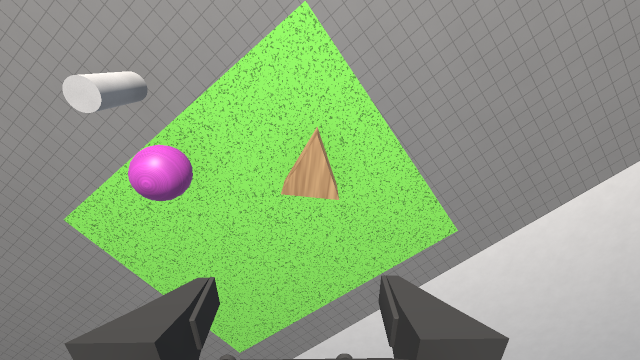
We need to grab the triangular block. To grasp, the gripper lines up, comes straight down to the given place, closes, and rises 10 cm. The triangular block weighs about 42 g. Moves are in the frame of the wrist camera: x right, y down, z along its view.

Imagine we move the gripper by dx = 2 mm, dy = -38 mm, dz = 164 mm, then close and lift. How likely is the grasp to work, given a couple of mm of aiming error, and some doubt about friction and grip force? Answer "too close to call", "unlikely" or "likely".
likely

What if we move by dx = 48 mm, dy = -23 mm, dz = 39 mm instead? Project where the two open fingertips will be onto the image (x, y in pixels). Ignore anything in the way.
(318, 228) and (443, 226)

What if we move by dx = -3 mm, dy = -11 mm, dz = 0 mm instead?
(210, 267) and (372, 265)

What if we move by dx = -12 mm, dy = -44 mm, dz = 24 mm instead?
(211, 194) and (348, 193)

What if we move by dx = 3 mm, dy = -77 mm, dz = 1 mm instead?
(224, 128) and (384, 127)
